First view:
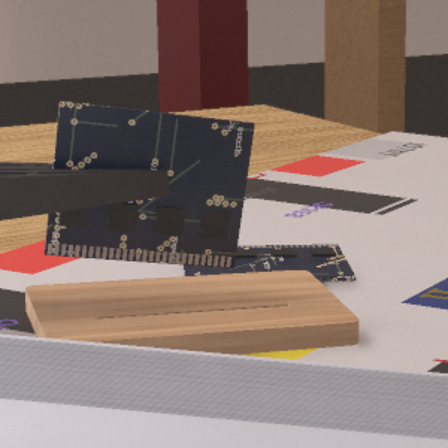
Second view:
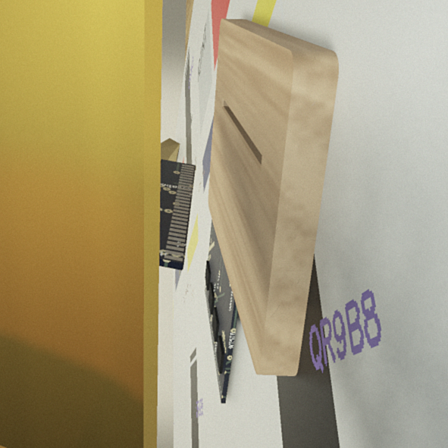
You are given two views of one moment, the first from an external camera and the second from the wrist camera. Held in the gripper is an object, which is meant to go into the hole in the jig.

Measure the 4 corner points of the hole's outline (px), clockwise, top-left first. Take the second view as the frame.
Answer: [222, 98], [261, 156], [260, 167], [221, 106]

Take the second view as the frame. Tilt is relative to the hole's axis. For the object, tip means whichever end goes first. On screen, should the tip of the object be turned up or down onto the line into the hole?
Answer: up

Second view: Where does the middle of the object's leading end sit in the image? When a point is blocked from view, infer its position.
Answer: [190, 207]

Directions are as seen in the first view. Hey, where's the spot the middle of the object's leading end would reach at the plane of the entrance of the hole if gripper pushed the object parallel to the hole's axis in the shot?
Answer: [142, 298]

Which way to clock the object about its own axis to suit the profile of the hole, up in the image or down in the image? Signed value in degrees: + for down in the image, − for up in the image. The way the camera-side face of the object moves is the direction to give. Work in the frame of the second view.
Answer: -1.4

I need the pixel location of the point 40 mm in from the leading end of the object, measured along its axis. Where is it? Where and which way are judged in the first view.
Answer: [156, 137]

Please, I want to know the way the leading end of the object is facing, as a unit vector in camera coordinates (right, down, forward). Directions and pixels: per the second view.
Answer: [0.98, 0.17, -0.09]

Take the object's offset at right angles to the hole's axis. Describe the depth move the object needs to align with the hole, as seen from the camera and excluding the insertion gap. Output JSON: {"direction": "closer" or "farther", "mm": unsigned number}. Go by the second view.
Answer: {"direction": "farther", "mm": 6.5}

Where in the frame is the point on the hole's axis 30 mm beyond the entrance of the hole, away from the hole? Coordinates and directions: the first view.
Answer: [192, 215]

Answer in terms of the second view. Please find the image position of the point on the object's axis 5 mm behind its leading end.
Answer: [170, 203]

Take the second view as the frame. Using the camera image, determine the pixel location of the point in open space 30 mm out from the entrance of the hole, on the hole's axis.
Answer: [120, 123]

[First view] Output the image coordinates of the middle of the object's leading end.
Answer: [141, 261]

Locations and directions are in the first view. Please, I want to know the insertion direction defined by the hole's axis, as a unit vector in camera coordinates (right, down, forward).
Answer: [-0.06, 0.95, 0.30]

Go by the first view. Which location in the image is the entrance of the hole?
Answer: [195, 310]

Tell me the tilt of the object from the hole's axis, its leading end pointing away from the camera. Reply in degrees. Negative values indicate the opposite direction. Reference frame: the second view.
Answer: -4.9

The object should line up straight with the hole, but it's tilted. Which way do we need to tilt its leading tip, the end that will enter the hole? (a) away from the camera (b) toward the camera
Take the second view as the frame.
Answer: a

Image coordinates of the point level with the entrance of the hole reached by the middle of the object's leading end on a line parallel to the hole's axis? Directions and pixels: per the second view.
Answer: [240, 208]

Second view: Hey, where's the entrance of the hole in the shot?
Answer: [237, 126]

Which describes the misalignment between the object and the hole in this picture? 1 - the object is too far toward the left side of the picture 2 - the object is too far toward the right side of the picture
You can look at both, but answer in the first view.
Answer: 1

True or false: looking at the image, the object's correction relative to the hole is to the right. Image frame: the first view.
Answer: True
